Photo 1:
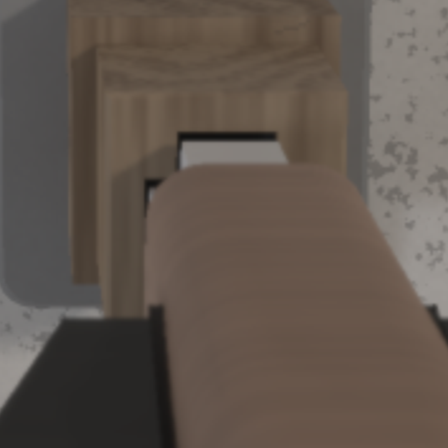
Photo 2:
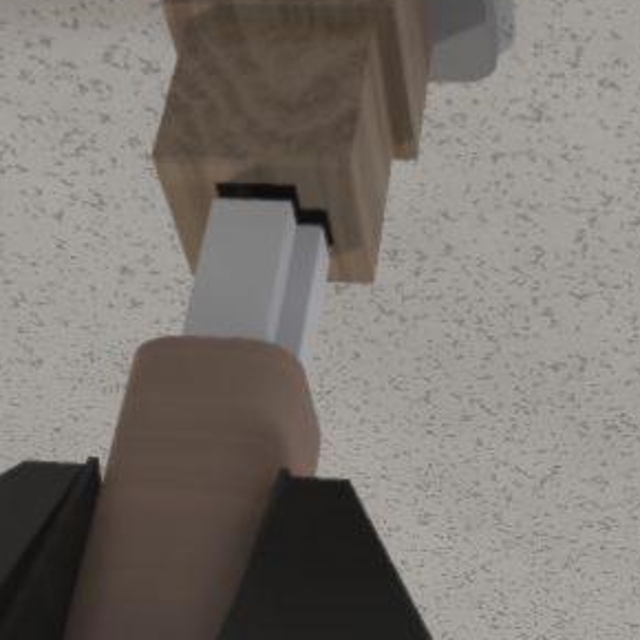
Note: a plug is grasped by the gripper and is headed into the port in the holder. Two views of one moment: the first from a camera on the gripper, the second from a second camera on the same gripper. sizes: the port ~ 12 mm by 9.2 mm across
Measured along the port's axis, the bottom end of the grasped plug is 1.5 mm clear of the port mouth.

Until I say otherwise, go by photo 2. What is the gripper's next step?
It's lined up and straight, so slide it straight in.
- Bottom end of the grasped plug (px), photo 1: (228, 223)
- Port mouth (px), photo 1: (226, 215)
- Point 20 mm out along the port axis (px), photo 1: (260, 318)
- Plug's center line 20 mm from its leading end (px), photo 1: (263, 329)
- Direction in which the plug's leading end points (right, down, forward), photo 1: [0.00, -0.14, 0.99]
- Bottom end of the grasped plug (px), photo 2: (263, 239)
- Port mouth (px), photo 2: (266, 225)
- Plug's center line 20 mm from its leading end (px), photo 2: (220, 448)
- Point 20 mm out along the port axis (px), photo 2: (224, 432)
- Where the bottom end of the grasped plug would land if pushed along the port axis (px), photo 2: (265, 225)
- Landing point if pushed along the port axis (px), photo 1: (226, 216)
